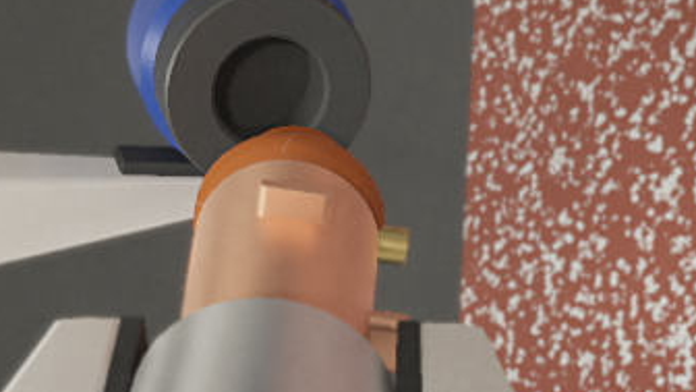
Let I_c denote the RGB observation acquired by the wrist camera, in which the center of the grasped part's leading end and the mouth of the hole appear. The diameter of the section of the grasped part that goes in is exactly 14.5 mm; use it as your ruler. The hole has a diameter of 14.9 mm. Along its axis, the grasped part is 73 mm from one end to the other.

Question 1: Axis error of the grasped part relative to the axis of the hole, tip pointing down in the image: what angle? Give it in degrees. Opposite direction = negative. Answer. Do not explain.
-1
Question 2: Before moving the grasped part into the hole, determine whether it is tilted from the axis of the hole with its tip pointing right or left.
Right
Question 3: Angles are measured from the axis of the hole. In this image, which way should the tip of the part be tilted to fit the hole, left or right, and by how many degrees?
Left, 18 degrees
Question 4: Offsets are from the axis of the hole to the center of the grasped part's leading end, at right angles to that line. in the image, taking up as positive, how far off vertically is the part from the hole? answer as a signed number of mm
-6.1 mm
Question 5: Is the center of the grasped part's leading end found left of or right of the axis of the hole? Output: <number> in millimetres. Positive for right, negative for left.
-0.6
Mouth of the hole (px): [271, 93]
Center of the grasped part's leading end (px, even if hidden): [295, 177]
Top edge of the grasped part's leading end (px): [293, 126]
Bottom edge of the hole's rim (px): [274, 146]
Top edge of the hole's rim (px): [268, 39]
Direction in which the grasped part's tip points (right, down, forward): [-0.02, -0.51, 0.86]
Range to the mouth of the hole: 16.4 cm
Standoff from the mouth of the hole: 13.7 mm
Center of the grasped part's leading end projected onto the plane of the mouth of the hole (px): [269, 137]
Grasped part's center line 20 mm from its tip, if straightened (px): [342, 247]
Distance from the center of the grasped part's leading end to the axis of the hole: 6.1 mm
